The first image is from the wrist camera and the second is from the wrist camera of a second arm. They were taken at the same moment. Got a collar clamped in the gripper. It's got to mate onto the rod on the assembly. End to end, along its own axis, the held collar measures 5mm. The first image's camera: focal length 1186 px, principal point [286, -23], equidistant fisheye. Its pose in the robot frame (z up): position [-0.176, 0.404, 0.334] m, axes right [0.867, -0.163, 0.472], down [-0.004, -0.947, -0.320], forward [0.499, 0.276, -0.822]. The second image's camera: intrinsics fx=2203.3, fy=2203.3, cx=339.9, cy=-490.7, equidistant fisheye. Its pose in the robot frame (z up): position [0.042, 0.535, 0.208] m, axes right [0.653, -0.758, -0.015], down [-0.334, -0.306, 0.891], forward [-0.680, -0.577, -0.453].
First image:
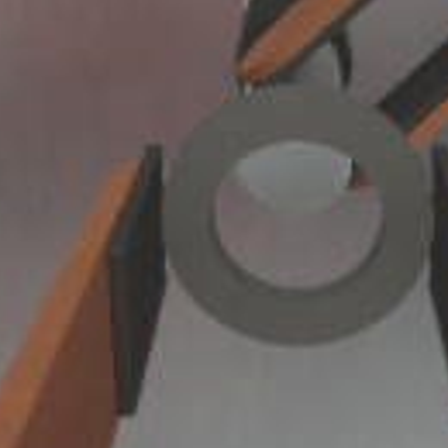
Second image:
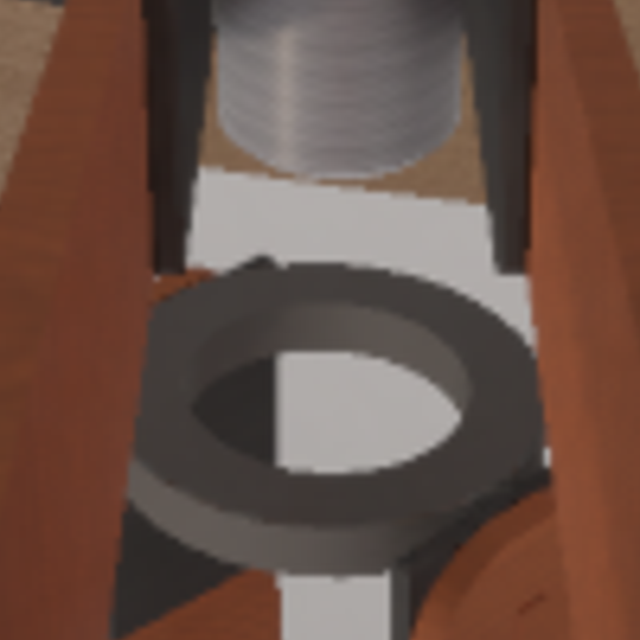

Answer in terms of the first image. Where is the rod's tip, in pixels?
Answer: [293, 166]
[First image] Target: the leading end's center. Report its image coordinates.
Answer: [297, 211]
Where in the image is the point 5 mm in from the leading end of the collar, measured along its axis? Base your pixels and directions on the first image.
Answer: [297, 224]
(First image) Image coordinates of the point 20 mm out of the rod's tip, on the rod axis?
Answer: [292, 214]
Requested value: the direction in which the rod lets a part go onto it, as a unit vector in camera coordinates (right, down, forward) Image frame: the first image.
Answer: [0.01, -0.18, 0.98]
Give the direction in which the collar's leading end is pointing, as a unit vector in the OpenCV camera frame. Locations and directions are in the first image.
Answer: [0.03, -0.16, 0.99]
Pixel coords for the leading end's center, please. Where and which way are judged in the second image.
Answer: [326, 383]
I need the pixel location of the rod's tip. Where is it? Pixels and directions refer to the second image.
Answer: [339, 125]
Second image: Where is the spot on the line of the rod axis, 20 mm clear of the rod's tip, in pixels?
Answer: [338, 335]
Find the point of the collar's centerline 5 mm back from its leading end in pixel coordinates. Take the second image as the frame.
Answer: [324, 431]
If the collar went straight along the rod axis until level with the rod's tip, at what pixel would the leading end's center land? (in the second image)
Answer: [327, 137]
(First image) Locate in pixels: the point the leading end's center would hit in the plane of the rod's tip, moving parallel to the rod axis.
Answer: [297, 155]
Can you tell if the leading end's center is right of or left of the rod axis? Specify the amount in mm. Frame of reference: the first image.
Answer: right, 0.7 mm
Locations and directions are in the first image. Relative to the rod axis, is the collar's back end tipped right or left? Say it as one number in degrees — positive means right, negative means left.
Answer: -1.2
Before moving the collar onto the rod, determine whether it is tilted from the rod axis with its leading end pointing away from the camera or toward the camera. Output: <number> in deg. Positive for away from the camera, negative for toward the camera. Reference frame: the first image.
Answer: 1.3
